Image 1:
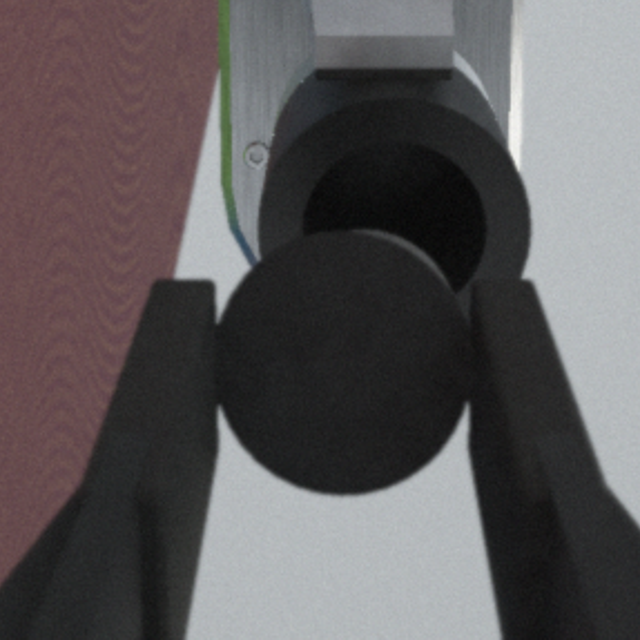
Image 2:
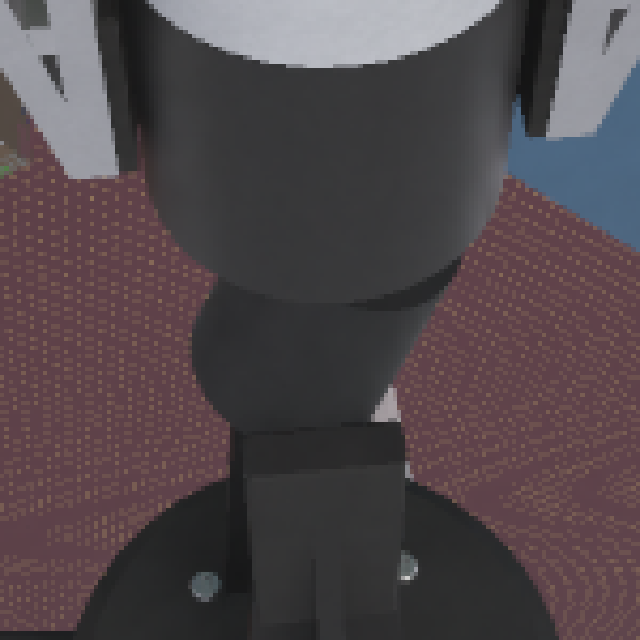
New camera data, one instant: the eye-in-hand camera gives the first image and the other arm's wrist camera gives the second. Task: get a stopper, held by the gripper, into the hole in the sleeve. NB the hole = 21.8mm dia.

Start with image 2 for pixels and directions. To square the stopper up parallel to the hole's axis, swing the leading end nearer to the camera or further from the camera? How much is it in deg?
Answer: further, 2 deg

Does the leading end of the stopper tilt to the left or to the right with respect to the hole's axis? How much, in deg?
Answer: right, 16 deg

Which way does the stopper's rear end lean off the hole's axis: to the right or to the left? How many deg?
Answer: left, 16 deg

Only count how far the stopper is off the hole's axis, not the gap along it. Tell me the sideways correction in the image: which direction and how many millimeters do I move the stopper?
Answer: Left, 4.1 mm

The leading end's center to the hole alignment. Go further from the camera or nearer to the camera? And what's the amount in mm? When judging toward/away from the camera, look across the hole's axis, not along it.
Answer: nearer, 4.5 mm

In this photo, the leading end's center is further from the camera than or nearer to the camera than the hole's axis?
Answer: further
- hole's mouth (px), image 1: [394, 231]
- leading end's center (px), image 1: [362, 324]
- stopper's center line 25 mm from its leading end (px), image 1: [345, 356]
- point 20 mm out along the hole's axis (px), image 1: [401, 292]
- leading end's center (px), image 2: [367, 221]
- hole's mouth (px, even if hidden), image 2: [324, 150]
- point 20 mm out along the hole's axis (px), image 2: [324, 274]
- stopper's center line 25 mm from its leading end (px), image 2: [299, 338]
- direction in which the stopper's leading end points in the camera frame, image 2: [0.26, -0.53, -0.81]
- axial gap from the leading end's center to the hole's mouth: 17.3 mm
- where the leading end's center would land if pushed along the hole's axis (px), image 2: [371, 111]
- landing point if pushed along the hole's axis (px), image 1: [360, 268]
